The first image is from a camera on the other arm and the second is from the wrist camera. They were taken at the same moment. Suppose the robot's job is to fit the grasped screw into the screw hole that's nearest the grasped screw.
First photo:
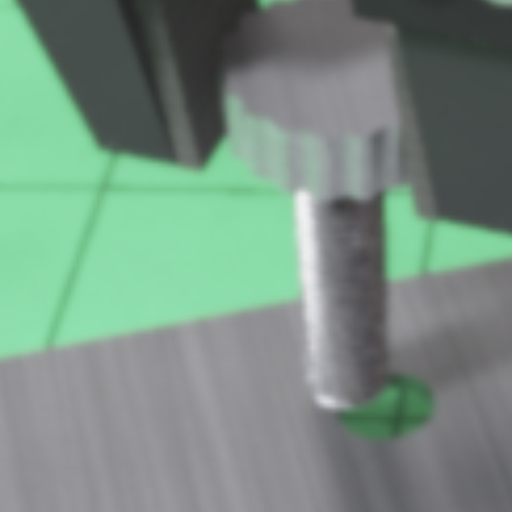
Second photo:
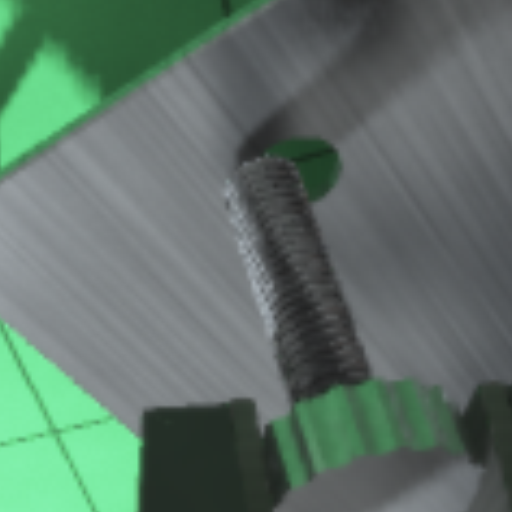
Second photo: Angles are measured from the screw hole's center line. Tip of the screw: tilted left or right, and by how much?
Left by 4.8°
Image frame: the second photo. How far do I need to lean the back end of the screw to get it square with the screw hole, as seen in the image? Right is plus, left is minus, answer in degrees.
-4.8°
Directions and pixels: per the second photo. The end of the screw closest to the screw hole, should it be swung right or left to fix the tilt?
It should be swung right.
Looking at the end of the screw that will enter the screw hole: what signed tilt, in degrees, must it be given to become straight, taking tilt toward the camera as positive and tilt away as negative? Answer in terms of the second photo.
-6.2°
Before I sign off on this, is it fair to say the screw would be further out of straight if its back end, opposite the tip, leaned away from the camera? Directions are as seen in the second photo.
Yes
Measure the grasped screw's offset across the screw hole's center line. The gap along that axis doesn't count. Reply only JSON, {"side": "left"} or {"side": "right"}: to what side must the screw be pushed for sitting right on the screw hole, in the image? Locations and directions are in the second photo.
{"side": "right"}
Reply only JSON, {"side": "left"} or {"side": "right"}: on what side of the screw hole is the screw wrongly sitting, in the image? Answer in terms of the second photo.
{"side": "left"}
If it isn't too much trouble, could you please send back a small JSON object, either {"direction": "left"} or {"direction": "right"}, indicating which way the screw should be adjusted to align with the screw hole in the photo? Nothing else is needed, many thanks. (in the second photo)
{"direction": "right"}
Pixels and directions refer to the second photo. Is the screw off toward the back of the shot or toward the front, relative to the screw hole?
Toward the front
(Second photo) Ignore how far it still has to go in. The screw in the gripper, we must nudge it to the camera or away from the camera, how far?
Away from the camera, 2 mm.
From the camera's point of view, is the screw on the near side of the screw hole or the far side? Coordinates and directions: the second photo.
The near side.
